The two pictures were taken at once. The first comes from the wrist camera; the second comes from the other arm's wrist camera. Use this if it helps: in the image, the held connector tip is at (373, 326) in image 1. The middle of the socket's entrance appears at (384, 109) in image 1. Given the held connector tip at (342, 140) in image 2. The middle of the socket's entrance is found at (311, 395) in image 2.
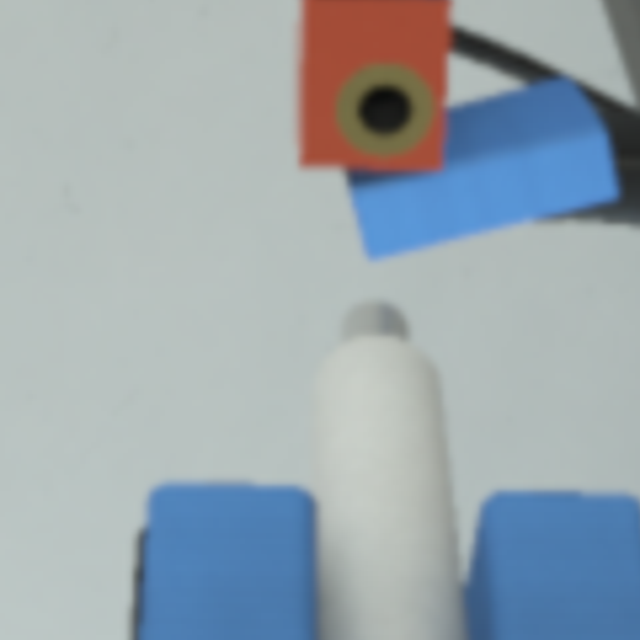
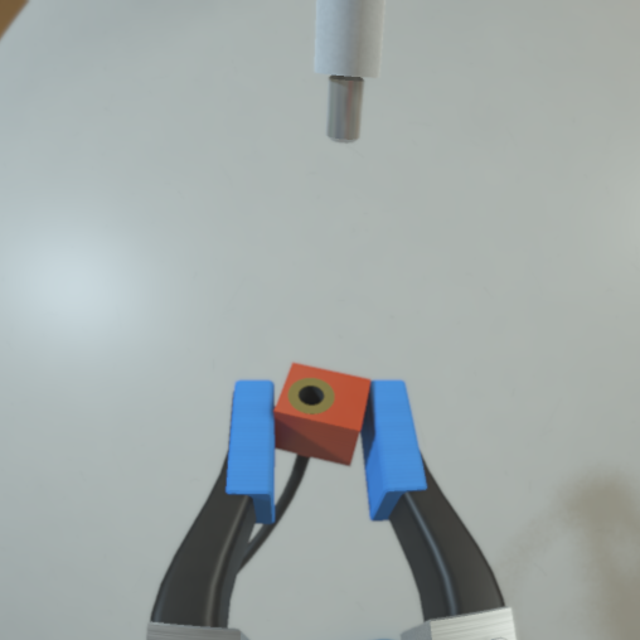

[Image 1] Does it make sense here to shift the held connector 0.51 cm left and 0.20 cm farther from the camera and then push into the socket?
Not yet. That move goes the wrong way. Swing the held connector's rear end 2.9° right, pivoting on its tip. Shift the held connector 0.51 cm right and 0.20 cm farther from the camera. Then slide it straight in.
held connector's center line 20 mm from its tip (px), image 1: (379, 454)
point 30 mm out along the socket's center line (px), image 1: (410, 212)
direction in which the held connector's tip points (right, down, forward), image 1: [0.06, -0.52, 0.85]
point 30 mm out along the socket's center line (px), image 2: (320, 290)
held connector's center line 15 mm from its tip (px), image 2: (348, 49)
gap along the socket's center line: 5.65 cm
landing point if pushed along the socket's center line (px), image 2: (319, 379)
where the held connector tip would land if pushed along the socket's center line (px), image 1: (335, 102)
